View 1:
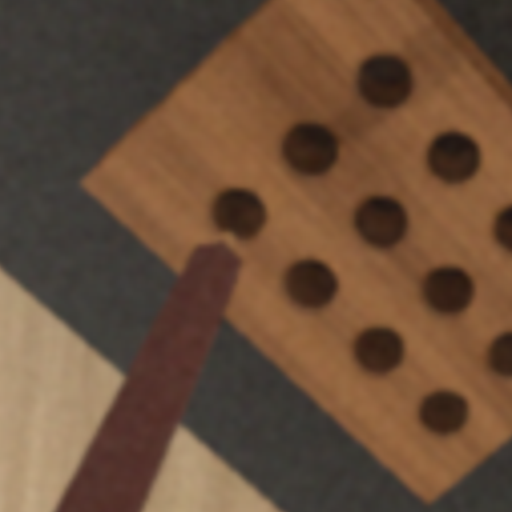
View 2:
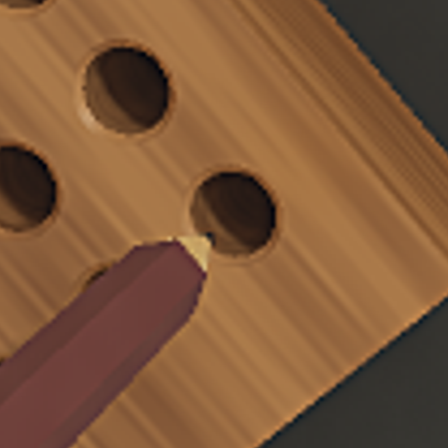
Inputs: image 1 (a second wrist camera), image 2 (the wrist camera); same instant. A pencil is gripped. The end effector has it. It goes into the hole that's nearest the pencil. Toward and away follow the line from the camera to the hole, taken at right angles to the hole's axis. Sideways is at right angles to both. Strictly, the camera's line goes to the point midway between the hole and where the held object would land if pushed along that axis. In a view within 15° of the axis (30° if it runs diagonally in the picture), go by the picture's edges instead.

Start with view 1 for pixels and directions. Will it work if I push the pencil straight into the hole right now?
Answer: Yes. It's lined up and straight, so push it straight in.
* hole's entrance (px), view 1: (238, 215)
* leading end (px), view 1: (231, 232)
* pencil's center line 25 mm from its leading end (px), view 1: (206, 285)
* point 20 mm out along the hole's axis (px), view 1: (221, 253)
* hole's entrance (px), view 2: (231, 216)
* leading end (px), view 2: (209, 236)
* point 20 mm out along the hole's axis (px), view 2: (178, 268)
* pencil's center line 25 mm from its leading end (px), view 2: (137, 306)
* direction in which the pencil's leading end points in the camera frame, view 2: [0.11, -0.32, 0.94]
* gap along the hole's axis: 8.6 mm
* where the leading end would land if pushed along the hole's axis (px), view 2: (231, 215)
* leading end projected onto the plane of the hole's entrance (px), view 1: (238, 216)

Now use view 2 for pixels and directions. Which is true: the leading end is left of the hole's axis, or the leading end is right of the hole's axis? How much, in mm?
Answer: 0.0 mm
